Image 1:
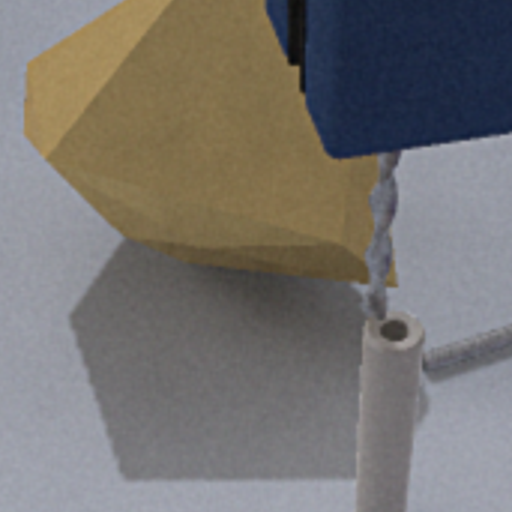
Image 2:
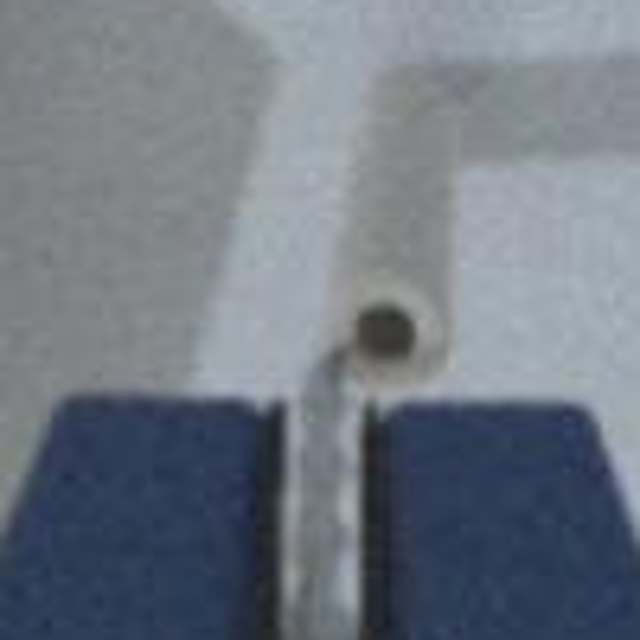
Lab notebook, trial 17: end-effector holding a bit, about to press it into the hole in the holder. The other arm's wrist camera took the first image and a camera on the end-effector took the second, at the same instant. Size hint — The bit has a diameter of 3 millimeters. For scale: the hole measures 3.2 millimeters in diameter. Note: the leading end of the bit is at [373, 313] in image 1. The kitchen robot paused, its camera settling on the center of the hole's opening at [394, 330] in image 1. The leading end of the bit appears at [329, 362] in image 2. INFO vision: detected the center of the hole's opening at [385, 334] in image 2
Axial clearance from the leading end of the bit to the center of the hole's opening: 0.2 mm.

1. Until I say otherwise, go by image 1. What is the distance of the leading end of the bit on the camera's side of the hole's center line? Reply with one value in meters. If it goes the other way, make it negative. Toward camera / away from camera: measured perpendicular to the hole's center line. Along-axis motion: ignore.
-0.0021

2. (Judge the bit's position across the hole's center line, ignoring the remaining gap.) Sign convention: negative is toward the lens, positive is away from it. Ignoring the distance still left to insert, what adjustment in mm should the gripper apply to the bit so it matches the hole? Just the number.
-2.1

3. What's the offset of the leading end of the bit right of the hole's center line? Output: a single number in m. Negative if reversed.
-0.0025

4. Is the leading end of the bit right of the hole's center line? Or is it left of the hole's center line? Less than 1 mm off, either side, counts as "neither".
Left

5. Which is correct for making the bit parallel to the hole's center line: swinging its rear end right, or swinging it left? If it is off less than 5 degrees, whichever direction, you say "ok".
ok

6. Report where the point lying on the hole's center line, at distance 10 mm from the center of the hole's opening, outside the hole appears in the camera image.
[400, 260]

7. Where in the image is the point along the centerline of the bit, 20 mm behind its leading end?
[385, 171]

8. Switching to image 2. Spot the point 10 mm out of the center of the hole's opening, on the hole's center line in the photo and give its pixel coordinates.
[377, 412]

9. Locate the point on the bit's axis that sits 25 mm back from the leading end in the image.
[323, 584]

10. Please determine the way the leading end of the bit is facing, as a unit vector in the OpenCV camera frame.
[0.03, -0.25, 0.97]

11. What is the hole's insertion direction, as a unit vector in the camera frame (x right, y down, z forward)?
[0.08, -0.25, 0.97]

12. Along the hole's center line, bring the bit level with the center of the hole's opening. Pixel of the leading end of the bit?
[329, 361]

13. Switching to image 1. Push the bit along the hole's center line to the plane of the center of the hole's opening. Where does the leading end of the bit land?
[373, 314]
